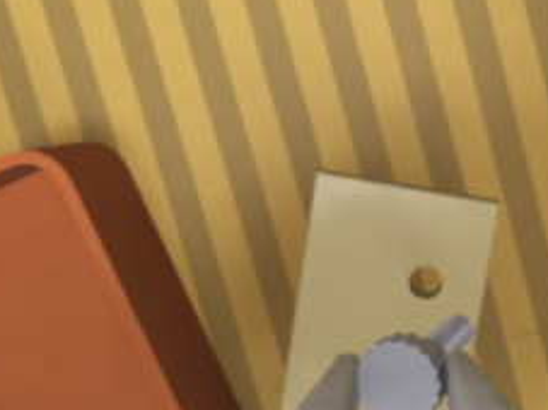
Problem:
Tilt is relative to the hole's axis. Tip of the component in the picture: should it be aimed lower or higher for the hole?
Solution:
lower
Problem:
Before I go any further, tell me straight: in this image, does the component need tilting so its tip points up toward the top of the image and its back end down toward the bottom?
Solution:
No
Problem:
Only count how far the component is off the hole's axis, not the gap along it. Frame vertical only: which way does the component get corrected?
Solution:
Toward the top
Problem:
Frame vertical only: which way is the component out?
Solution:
Toward the bottom
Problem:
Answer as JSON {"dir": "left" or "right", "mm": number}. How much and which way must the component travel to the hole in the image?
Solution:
{"dir": "left", "mm": 6.9}
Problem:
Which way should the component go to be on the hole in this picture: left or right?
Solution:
left
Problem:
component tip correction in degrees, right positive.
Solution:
-16
